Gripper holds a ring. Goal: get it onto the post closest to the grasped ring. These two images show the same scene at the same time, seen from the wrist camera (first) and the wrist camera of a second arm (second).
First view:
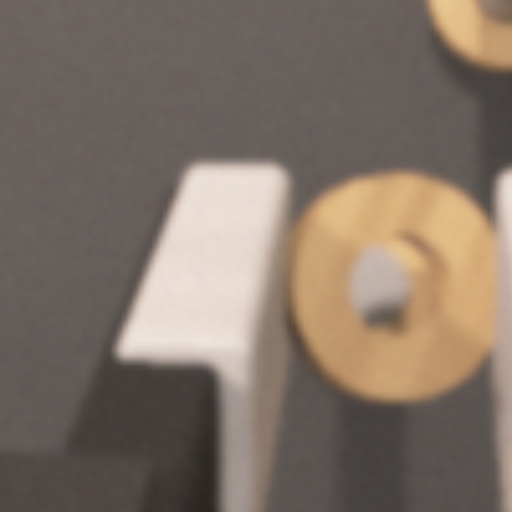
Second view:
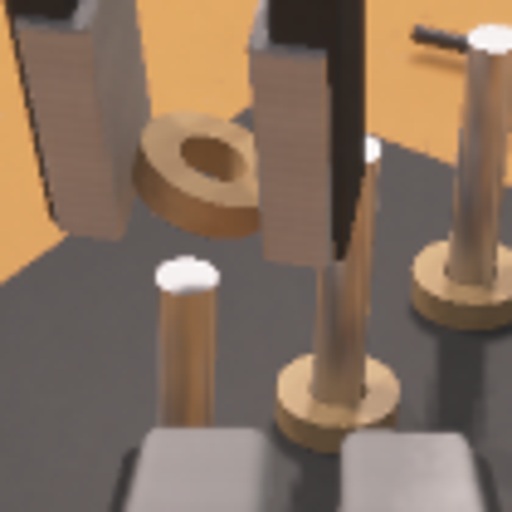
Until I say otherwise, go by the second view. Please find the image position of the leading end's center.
[199, 191]

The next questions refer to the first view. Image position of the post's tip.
[365, 287]

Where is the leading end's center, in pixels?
[382, 288]

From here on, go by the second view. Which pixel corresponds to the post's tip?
[186, 276]

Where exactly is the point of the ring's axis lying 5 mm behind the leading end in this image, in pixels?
[212, 160]

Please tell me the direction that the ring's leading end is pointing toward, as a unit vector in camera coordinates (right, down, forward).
[-0.29, 0.71, 0.64]

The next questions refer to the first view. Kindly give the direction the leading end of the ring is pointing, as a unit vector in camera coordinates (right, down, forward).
[-0.23, 0.08, 0.97]

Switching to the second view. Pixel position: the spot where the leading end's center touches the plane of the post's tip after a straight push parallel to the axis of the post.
[198, 278]

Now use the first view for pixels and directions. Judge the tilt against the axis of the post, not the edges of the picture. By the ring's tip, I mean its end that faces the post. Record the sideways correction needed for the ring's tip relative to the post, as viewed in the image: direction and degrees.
Right, 18°

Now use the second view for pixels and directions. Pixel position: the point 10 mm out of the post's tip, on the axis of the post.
[187, 211]

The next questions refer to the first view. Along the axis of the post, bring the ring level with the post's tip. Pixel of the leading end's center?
[383, 288]

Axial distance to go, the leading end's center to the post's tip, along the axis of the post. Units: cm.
1.33 cm

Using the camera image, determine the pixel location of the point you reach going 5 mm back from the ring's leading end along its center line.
[401, 287]

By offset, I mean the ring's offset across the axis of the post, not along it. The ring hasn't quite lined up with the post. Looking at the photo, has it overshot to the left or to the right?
It has overshot to the right.
